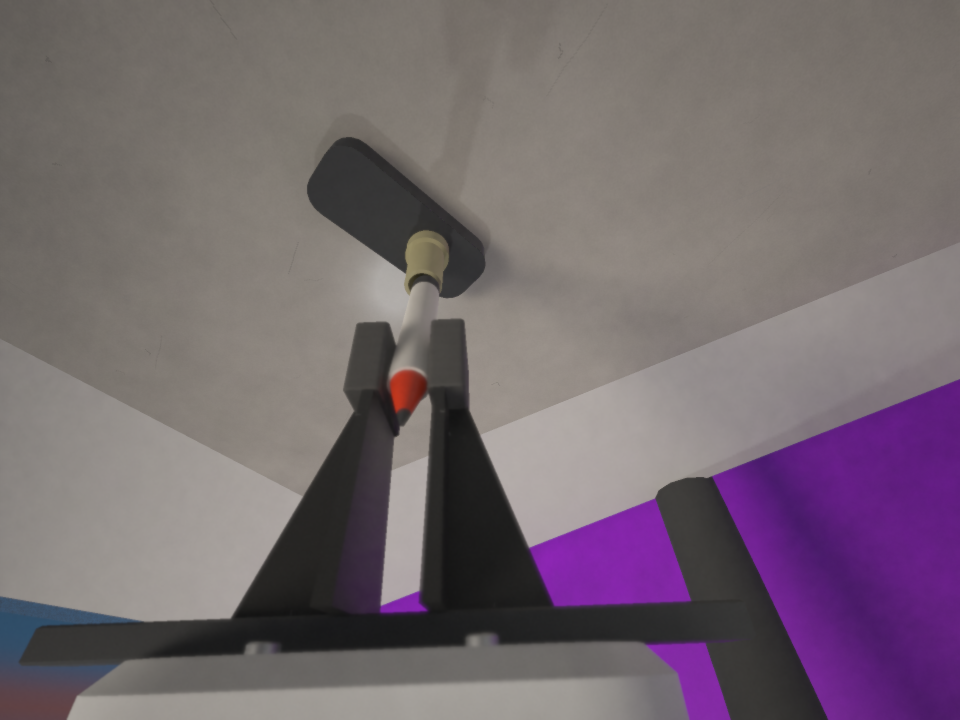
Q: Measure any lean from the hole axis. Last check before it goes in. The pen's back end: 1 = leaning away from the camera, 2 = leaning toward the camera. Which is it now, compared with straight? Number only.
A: 2
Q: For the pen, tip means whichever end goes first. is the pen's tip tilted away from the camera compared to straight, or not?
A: yes
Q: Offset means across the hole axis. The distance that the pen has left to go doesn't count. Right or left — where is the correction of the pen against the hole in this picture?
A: Left
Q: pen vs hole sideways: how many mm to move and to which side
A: 1.3 mm, left
